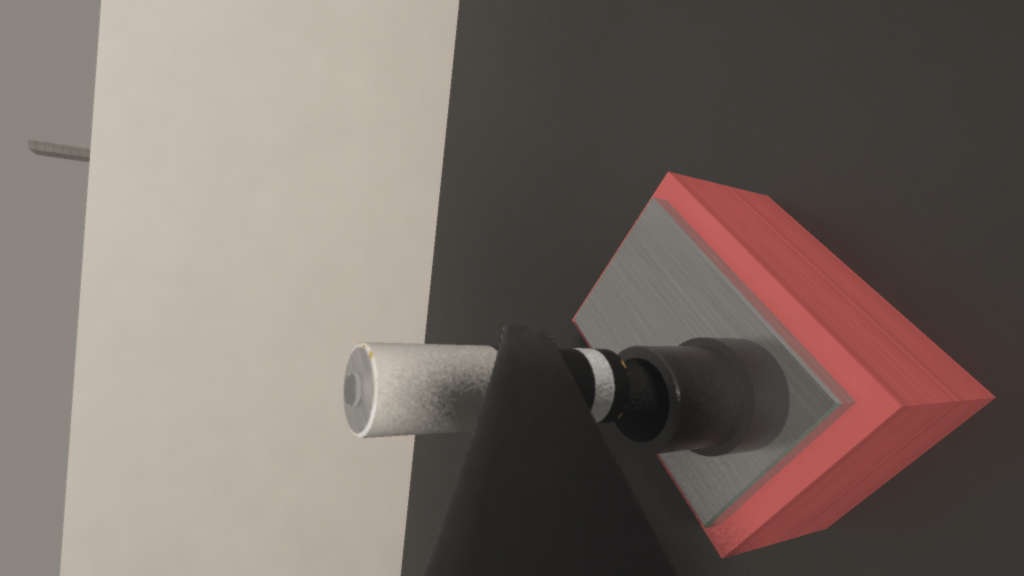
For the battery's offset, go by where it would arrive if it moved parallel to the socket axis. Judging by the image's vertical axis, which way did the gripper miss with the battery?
Up
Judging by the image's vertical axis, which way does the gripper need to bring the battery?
Down
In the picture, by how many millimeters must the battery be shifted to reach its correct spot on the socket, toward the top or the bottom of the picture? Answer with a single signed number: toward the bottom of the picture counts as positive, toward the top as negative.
+3.0 mm
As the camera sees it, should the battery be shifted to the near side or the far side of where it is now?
the near side
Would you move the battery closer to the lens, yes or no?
Yes
